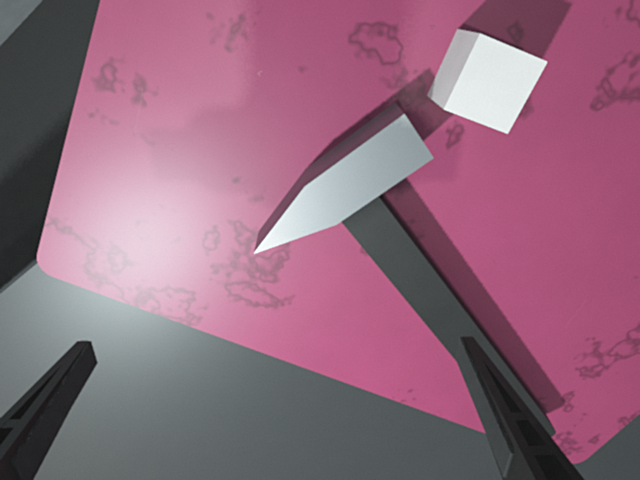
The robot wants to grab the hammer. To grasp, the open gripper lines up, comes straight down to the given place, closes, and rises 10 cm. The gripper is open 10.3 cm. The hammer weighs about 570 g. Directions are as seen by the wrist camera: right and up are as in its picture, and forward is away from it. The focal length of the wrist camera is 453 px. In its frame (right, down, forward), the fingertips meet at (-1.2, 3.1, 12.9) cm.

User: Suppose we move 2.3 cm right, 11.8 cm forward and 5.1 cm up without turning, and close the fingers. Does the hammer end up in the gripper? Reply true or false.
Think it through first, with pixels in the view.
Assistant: Open fingertips: (244, 204) and (433, 202)
Their height above the table: 1.8 cm
Way in: clear.
The fingers overlap it by 1.0 cm from their tips.
They meet a corner or a slope.
That's too steep for friction to hold.
Answer: false

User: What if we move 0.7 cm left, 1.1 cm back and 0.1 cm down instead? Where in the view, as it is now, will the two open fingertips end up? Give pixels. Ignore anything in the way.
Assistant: (45, 366) and (440, 362)
